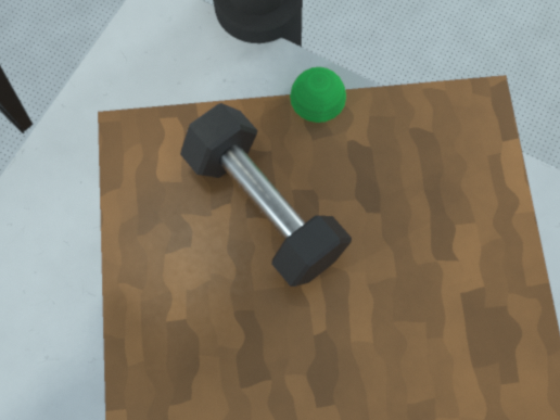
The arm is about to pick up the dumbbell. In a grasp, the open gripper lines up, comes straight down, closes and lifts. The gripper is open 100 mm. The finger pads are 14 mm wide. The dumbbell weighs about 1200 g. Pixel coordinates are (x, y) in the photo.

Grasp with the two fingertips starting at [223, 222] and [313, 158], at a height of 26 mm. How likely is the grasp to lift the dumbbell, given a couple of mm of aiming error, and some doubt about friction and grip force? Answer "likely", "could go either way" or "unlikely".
likely
